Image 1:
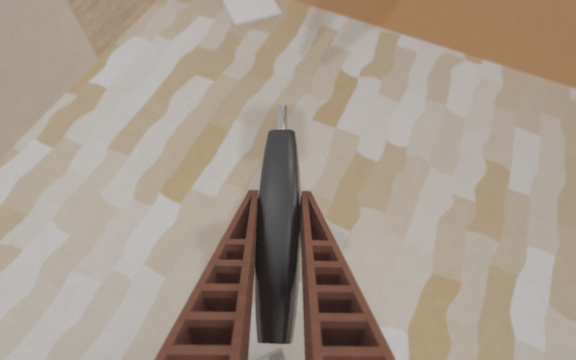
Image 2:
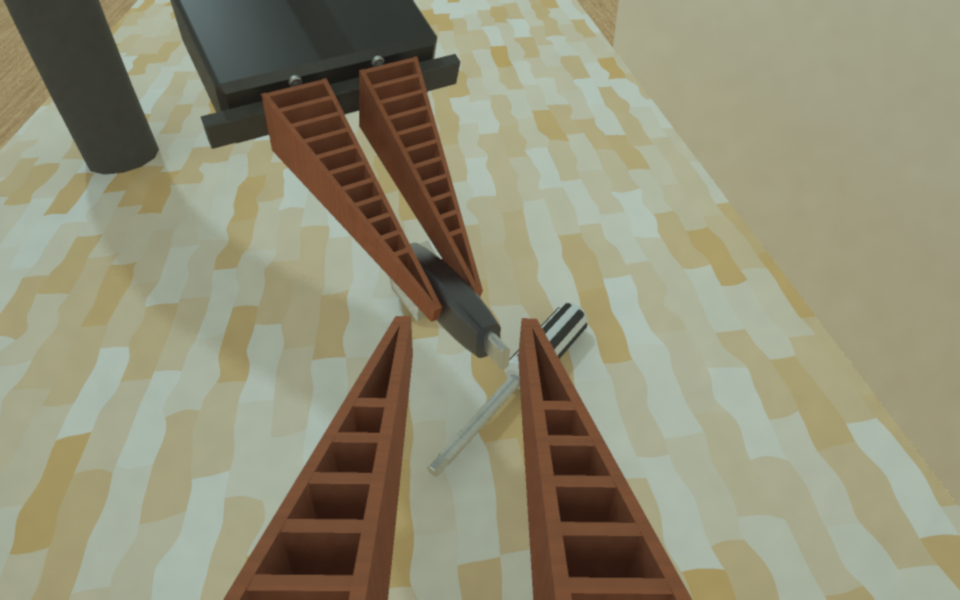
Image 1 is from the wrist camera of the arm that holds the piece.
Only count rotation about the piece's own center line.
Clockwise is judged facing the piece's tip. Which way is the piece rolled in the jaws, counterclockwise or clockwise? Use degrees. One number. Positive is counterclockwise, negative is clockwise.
-7

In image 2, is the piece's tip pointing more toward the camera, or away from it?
Toward

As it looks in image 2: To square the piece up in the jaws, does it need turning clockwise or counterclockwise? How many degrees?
7° counterclockwise
